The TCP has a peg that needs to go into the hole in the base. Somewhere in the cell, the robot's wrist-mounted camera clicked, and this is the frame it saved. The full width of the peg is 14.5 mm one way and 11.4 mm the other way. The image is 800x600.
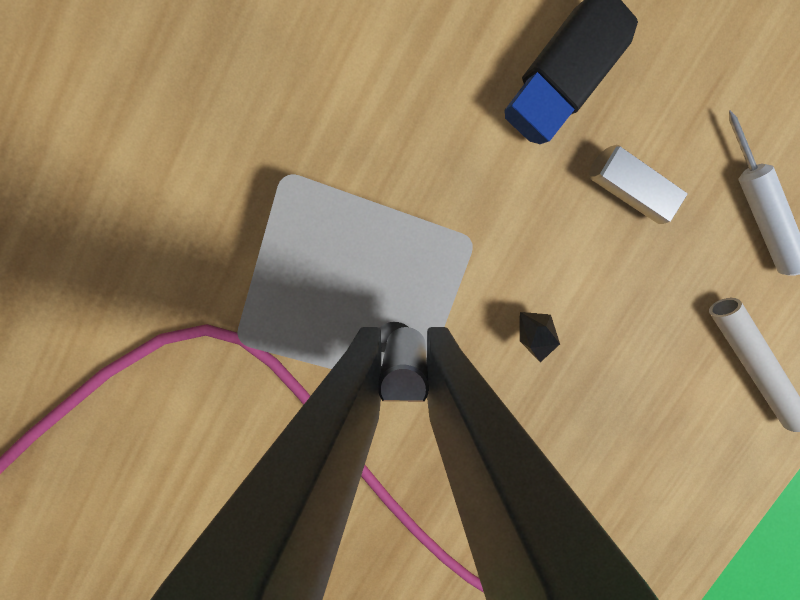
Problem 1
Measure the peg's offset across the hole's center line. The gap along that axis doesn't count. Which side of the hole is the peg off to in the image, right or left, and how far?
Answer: Right, 3.8 mm
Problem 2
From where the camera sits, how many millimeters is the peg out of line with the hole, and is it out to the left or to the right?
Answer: 3.8 mm, to the right
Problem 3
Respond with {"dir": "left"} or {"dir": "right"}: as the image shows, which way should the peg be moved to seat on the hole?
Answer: {"dir": "left"}
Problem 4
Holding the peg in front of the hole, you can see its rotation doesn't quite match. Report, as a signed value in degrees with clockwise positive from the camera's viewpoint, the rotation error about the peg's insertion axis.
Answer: -19 degrees
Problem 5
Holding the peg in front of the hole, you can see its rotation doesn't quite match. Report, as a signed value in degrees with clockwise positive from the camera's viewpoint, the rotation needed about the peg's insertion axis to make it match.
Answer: +19 degrees
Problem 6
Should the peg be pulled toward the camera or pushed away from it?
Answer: pulled
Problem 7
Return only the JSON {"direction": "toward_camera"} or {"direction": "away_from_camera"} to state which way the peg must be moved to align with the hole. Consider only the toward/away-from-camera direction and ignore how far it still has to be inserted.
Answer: {"direction": "toward_camera"}
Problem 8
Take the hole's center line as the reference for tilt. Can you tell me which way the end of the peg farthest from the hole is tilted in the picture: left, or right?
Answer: Left
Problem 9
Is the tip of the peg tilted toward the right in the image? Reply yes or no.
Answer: yes
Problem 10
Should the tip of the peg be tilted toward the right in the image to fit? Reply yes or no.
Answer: no
